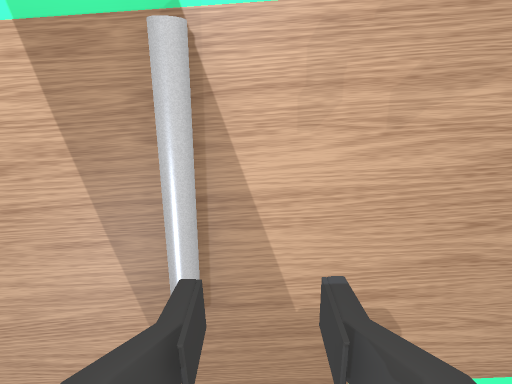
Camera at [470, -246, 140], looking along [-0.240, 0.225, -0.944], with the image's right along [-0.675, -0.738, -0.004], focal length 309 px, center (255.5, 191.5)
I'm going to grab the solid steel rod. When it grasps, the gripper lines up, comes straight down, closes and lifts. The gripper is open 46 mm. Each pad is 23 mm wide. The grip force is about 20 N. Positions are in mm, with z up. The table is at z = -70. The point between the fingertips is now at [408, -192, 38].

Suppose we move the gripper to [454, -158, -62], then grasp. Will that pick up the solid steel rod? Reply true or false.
true

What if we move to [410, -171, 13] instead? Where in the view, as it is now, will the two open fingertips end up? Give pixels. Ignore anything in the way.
[180, 290] and [274, 288]

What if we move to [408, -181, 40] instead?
[185, 321] and [300, 319]
